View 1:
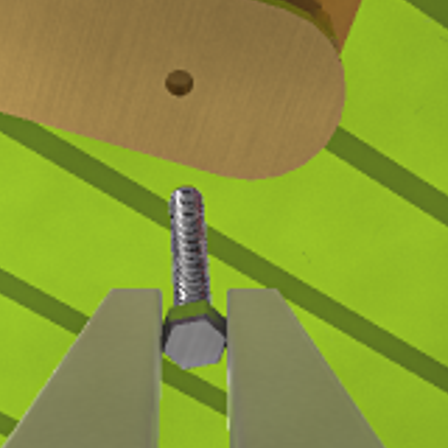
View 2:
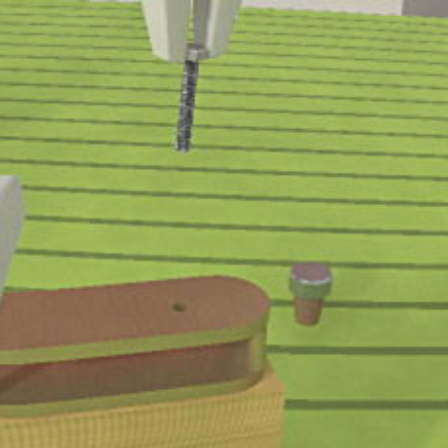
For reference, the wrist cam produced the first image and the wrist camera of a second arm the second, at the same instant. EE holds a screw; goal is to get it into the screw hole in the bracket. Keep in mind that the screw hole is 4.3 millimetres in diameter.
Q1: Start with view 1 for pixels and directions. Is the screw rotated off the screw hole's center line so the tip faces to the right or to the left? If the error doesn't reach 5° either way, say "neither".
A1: neither
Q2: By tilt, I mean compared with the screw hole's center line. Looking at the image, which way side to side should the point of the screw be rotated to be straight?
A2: Right
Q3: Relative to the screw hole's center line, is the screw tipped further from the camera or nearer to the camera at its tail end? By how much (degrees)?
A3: Further, 4°
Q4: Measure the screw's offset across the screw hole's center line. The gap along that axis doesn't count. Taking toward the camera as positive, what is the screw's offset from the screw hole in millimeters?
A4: 3 mm
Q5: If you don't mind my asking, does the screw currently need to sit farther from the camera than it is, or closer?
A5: farther
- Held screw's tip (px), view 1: (186, 199)
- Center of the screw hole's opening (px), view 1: (179, 83)
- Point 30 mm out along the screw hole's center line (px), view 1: (176, 168)
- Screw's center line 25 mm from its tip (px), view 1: (194, 328)
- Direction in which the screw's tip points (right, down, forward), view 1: [-0.04, -0.53, 0.85]
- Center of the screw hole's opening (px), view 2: (179, 307)
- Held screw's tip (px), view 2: (182, 149)
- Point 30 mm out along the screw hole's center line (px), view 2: (181, 206)
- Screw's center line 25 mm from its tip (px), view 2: (192, 56)
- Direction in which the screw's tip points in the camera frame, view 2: [-0.13, 0.92, 0.37]
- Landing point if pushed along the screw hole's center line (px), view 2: (178, 301)
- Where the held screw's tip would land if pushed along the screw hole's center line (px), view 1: (188, 65)
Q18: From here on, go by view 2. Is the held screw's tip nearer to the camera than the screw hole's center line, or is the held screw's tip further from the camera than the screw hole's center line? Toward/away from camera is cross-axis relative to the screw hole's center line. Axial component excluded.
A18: Further
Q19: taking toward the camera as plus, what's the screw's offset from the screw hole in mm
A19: -3 mm
